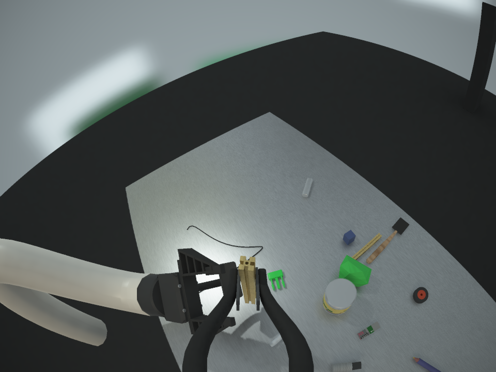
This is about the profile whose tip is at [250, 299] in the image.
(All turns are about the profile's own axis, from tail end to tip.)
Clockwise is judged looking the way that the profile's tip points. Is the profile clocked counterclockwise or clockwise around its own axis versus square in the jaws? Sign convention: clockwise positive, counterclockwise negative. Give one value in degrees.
+8
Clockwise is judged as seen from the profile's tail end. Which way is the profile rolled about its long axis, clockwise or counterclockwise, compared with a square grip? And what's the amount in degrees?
clockwise, 8 degrees
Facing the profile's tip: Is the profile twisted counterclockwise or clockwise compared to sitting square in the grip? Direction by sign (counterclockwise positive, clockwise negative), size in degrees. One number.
+8
